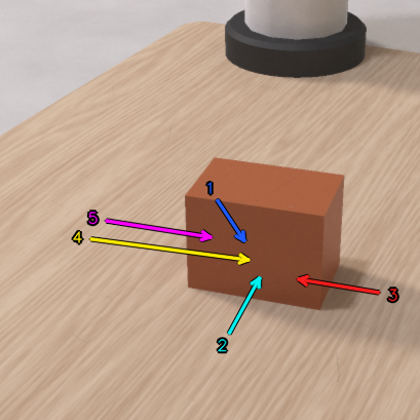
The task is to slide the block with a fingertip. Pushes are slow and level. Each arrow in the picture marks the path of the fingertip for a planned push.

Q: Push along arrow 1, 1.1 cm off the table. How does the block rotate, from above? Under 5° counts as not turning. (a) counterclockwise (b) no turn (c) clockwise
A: a

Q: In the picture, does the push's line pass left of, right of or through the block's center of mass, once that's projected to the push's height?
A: Left of it

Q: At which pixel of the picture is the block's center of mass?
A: [265, 231]

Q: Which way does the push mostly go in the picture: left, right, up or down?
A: down
